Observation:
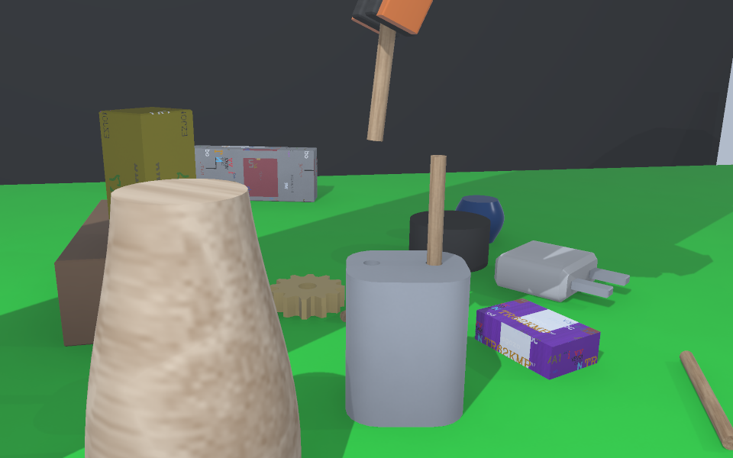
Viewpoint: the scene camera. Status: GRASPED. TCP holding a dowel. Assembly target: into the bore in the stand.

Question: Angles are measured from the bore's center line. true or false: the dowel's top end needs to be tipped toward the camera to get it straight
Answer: true
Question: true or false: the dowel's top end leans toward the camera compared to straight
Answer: false
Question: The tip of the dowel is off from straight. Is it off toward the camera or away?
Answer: toward
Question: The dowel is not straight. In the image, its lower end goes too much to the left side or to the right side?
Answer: left
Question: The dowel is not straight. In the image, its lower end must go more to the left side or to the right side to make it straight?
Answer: right
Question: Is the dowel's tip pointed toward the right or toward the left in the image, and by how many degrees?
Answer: Toward the left, 6°
